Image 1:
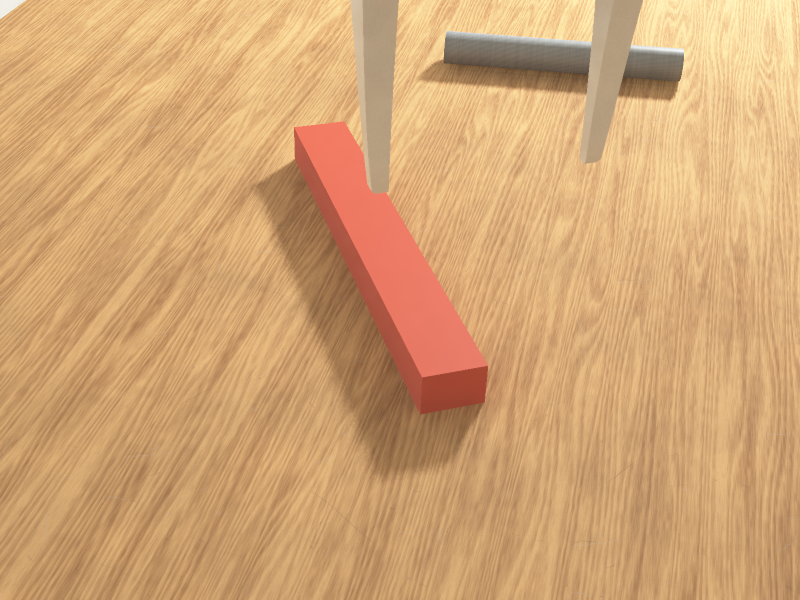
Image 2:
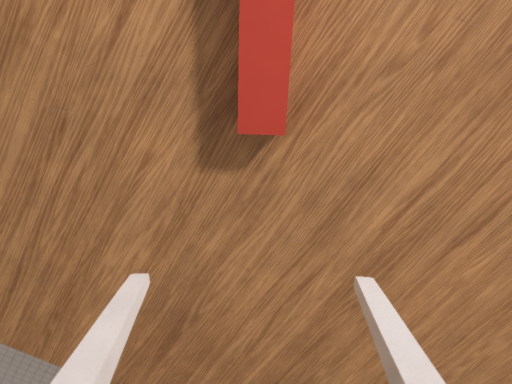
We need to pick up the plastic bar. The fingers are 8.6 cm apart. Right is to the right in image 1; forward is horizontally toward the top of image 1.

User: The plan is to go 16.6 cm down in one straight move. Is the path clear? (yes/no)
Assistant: no
